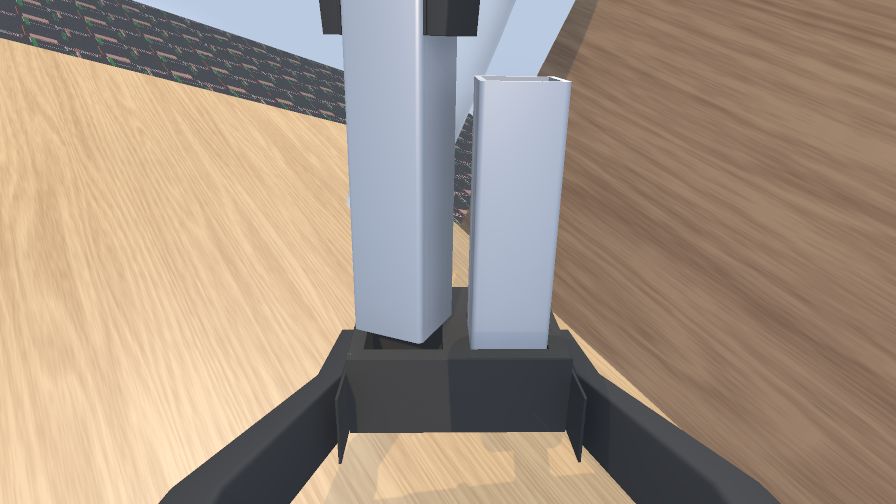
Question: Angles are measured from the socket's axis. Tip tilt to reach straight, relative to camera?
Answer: 2° away from the camera.
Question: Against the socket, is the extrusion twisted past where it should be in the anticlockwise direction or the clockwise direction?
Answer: clockwise
